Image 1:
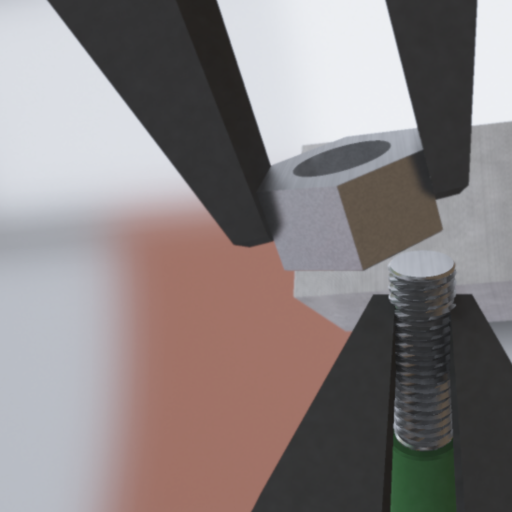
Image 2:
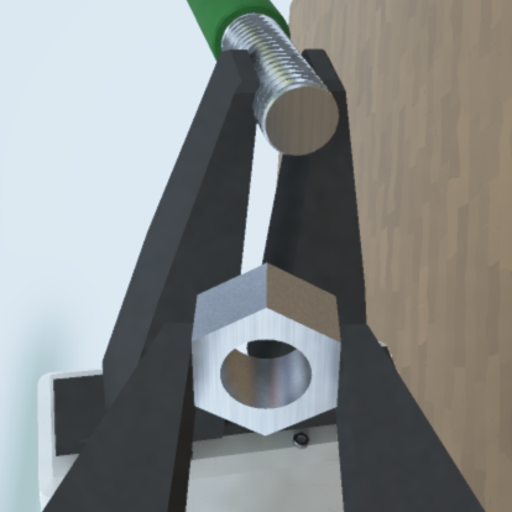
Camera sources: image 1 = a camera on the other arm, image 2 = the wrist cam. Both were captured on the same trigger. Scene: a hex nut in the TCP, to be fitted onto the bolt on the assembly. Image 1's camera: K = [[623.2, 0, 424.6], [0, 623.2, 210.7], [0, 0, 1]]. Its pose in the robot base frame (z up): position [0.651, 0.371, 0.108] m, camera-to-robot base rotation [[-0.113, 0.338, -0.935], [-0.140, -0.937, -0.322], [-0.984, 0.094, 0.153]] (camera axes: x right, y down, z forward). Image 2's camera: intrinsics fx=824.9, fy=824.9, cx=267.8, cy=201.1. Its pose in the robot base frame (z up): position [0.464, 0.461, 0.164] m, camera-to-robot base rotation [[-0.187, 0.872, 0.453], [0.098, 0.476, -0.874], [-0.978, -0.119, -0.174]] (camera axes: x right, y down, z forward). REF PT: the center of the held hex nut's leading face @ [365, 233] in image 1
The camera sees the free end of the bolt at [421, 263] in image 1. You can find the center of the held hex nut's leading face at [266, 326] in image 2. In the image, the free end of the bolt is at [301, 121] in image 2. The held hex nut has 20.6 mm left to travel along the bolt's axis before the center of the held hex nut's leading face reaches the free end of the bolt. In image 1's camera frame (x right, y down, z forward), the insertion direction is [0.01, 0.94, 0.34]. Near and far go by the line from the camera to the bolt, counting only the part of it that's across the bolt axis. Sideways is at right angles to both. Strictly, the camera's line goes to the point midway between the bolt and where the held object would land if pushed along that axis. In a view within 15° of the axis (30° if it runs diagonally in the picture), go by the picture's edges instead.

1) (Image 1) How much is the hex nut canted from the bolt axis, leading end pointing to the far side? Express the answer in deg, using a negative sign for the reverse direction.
0.6

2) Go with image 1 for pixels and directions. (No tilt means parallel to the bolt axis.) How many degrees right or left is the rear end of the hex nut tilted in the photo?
12.9° left.

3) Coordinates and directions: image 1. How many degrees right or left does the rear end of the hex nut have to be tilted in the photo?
12.9° right.

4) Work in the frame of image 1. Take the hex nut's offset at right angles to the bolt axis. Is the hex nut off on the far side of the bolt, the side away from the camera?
No

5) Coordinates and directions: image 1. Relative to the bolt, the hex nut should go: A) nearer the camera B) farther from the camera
B
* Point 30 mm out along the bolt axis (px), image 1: [419, 134]
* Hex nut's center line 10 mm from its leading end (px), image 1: [348, 178]
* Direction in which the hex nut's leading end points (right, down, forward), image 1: [0.24, 0.91, 0.35]
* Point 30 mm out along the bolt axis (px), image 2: [348, 195]
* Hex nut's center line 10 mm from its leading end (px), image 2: [266, 361]
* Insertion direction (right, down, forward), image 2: [-0.22, -0.49, 0.85]
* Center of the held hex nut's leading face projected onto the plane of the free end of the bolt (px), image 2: [245, 266]
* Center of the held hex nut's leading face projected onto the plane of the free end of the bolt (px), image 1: [370, 340]
